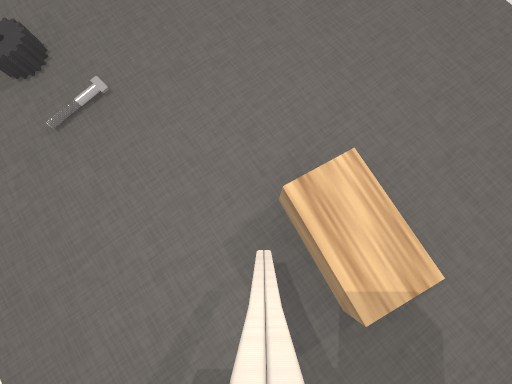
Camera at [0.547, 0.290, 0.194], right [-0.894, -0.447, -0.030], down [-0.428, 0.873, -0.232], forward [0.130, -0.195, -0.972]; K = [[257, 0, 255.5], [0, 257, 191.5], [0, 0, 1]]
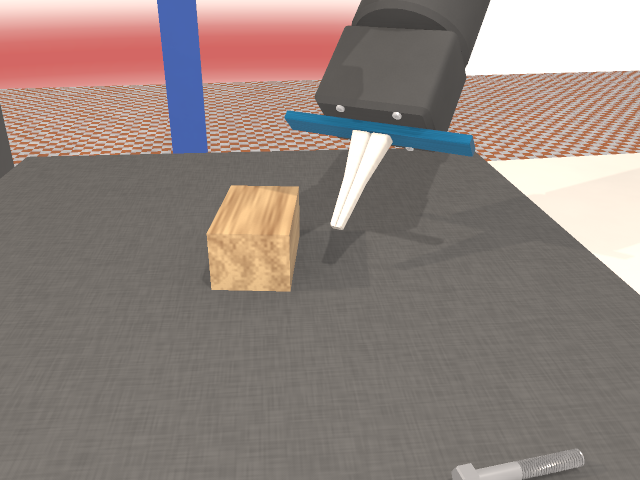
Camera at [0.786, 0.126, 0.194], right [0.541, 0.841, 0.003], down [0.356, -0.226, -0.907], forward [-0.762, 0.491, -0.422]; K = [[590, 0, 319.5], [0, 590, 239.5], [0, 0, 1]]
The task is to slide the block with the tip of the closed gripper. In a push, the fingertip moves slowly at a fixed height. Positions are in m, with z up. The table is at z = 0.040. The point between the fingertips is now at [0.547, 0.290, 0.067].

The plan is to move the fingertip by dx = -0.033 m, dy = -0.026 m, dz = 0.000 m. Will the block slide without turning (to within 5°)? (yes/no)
yes

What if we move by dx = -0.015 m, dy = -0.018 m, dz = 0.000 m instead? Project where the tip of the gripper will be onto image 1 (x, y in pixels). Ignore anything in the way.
[308, 234]

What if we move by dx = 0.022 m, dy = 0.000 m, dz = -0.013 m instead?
[228, 234]

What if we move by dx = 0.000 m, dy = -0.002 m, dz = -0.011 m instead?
[265, 249]

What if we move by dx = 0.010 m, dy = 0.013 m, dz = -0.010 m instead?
[236, 267]

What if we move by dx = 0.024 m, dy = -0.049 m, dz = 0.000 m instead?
[263, 146]
